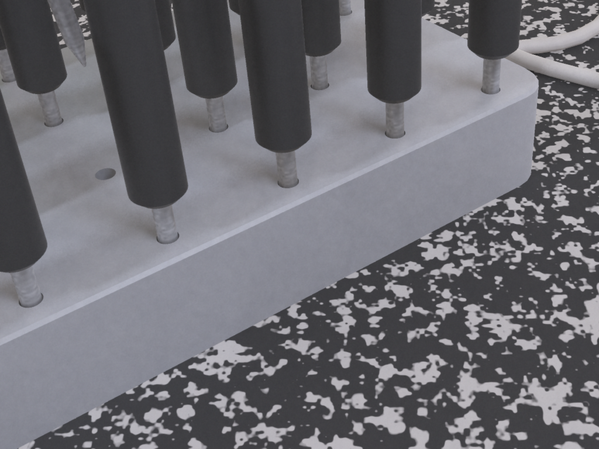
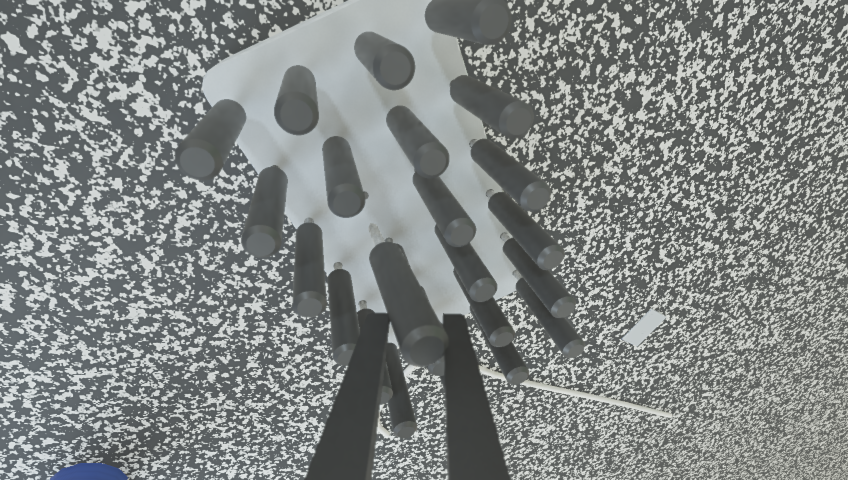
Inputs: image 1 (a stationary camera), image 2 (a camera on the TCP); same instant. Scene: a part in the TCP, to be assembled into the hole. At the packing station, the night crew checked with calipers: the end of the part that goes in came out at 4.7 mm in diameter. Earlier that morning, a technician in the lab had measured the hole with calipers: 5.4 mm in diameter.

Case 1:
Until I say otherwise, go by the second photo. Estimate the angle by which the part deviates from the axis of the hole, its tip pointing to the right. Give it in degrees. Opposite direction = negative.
-3
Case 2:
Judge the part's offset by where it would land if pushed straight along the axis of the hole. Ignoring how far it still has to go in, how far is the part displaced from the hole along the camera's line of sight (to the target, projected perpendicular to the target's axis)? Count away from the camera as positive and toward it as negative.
+1.3 mm
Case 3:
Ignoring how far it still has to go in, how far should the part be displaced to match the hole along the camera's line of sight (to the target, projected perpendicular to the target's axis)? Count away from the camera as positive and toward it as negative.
-1.3 mm
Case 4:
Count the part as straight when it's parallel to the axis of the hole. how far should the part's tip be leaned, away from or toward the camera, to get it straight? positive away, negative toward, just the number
-7°
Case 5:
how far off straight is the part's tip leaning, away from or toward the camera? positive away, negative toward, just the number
+7°
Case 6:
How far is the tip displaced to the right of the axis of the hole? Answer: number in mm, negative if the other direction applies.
-0.6
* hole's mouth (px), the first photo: [105, 174]
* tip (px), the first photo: [84, 66]
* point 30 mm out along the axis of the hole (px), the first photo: [80, 70]
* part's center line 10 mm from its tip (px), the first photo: [70, 28]
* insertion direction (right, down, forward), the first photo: [0.08, 0.79, 0.61]
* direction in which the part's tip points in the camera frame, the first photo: [0.21, 0.77, 0.60]
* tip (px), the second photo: [370, 223]
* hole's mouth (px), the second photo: [364, 195]
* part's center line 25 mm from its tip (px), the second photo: [379, 242]
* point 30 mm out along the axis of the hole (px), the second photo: [371, 219]
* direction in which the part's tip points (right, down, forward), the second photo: [-0.26, -0.37, 0.89]
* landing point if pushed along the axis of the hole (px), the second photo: [363, 197]
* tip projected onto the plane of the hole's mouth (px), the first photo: [110, 173]
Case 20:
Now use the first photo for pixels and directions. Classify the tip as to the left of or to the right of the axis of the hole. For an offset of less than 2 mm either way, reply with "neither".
neither
